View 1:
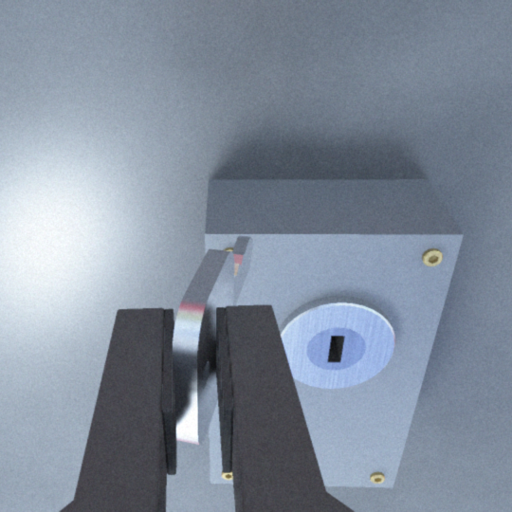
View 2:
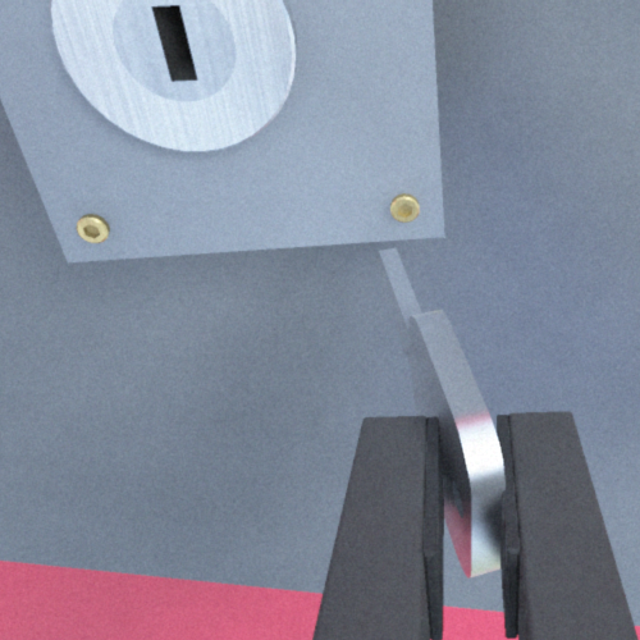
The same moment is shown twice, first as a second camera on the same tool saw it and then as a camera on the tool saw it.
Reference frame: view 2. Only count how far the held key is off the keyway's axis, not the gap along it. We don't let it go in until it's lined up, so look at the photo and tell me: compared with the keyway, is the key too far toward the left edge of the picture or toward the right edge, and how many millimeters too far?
Toward the right edge, 31.1 mm

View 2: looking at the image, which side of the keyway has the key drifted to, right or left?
right

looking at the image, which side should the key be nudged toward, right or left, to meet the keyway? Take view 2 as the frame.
left

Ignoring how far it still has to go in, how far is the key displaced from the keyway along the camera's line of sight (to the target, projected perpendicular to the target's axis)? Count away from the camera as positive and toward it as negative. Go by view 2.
+21.6 mm

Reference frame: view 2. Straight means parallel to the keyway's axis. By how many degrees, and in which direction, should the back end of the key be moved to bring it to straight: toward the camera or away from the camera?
1.9°, toward the camera

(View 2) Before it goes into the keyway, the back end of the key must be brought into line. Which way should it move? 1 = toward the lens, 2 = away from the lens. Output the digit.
1

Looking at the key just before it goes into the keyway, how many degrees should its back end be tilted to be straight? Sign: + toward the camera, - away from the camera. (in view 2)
+1.9°

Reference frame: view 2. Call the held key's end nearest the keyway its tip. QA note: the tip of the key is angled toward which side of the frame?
Left
